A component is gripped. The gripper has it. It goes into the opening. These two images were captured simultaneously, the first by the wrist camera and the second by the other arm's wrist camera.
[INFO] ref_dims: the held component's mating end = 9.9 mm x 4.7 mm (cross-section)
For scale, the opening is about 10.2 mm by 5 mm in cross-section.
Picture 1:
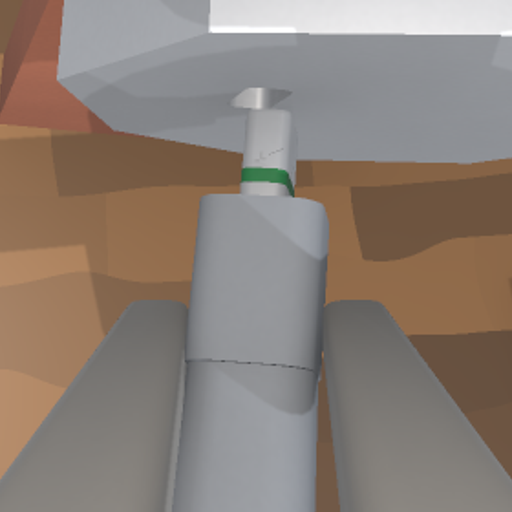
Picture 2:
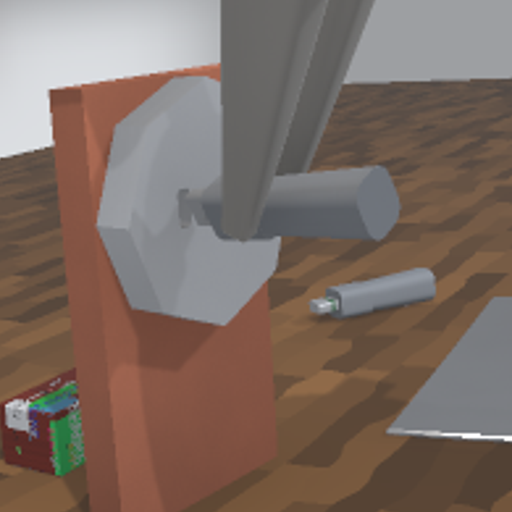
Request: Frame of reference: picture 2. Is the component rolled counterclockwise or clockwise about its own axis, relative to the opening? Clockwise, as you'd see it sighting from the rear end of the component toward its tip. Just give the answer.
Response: counterclockwise
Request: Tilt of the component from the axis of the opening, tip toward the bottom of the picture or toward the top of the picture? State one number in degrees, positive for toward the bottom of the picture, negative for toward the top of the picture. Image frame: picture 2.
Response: +3.9
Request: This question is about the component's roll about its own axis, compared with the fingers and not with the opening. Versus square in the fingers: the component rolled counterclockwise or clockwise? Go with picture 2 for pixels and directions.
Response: counterclockwise
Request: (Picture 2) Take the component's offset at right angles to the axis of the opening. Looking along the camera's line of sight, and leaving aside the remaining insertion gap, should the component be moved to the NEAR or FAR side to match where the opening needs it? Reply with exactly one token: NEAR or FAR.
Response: NEAR
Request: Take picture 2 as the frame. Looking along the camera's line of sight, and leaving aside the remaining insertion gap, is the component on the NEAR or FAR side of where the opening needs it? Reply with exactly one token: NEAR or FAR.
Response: FAR
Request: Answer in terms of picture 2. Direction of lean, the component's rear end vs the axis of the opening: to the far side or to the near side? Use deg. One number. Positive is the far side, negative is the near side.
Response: -5.0
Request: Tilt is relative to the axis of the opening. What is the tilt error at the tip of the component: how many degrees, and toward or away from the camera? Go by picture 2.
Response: 5.0° away from the camera
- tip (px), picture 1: [273, 122]
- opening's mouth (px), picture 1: [258, 98]
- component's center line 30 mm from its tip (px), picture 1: [249, 421]
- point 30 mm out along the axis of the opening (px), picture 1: [246, 395]
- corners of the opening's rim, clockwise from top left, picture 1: [224, 105], [249, 86], [296, 91], [267, 109]
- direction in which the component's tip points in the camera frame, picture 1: [0.08, -0.92, 0.39]
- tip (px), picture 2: [196, 207]
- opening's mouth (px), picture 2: [184, 208]
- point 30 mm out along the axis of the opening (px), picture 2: [278, 215]
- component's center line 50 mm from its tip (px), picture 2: [350, 203]
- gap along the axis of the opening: 2.5 mm
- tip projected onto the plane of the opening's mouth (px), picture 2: [189, 207]
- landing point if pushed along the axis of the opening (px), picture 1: [274, 100]
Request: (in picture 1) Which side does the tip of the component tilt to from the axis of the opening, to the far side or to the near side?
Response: far side
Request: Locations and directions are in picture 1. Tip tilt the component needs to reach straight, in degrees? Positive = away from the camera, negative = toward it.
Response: -5.9°
